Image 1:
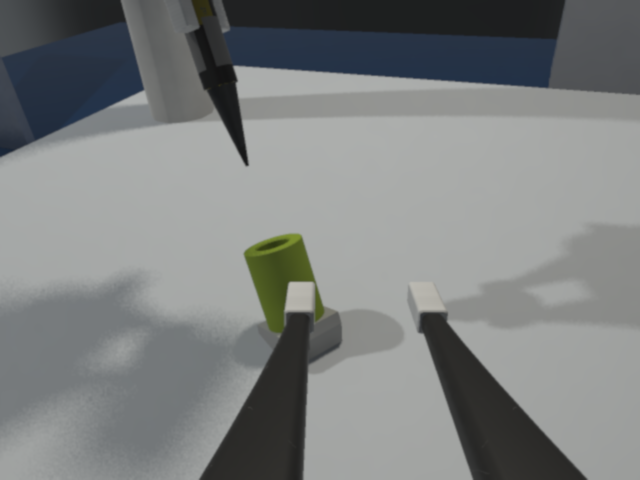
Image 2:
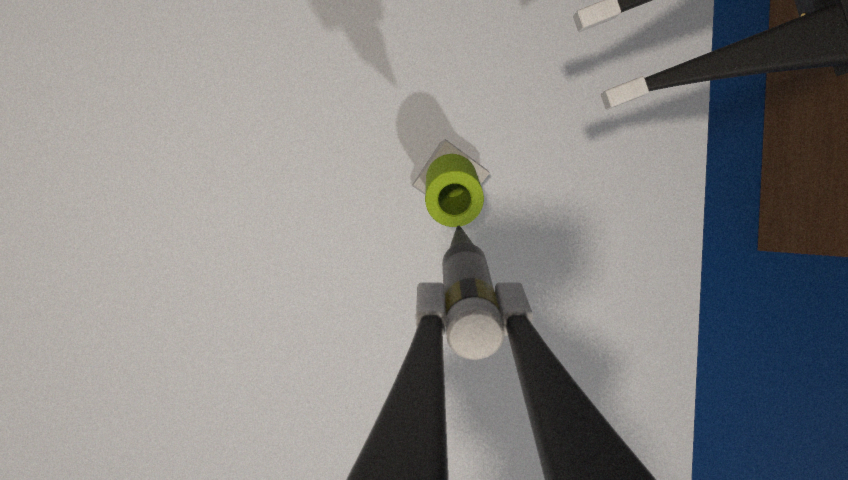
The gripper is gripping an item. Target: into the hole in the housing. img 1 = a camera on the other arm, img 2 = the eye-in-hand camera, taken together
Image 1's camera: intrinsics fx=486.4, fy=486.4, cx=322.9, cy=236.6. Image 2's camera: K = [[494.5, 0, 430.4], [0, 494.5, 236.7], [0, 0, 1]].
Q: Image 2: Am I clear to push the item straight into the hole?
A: Yes. It's lined up and straight, so guide it straight in.

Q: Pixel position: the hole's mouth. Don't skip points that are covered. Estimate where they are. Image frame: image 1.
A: [272, 244]

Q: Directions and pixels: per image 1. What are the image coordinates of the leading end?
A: [247, 166]

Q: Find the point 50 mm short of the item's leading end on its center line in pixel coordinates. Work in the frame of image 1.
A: [214, 67]

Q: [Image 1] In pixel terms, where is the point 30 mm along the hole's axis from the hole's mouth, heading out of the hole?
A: [255, 190]

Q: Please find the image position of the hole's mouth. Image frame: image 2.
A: [454, 199]

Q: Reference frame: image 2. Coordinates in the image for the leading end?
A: [458, 227]

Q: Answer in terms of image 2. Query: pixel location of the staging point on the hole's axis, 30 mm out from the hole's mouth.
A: [457, 217]

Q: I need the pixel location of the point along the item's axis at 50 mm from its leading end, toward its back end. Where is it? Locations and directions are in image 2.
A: [465, 273]

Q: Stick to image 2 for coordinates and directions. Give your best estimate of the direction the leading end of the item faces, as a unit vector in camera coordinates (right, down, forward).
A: [0.00, -0.37, 0.93]

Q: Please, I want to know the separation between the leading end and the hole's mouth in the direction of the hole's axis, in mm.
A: 42.9 mm

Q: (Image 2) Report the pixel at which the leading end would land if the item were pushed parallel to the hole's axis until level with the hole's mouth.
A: [454, 199]

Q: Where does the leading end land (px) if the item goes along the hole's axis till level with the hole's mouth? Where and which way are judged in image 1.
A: [272, 244]
